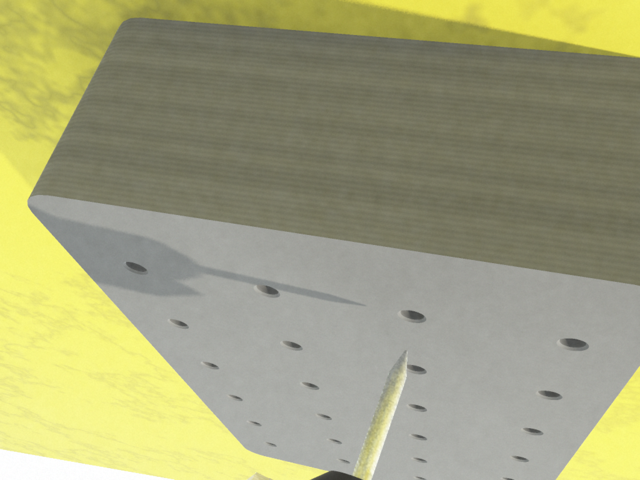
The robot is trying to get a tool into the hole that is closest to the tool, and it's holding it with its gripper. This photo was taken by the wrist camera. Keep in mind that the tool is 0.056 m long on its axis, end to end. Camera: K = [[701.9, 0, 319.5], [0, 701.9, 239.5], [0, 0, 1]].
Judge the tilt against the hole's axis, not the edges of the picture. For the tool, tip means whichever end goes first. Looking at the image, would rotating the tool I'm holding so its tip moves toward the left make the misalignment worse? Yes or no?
No
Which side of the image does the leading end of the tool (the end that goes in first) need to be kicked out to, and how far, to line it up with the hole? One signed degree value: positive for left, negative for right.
7°
